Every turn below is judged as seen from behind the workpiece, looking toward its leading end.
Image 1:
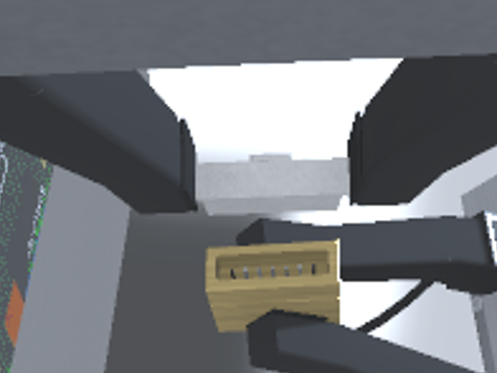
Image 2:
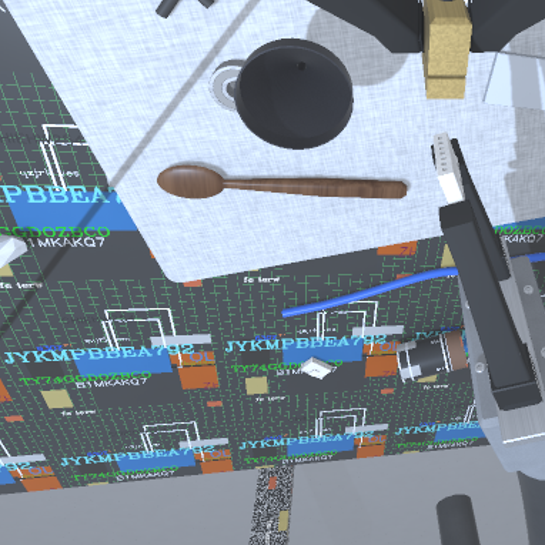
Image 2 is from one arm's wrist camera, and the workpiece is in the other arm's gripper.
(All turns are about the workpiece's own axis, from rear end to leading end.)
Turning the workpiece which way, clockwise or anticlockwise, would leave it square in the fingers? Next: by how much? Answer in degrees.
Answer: 0.0°
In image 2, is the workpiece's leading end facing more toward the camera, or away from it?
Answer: Toward
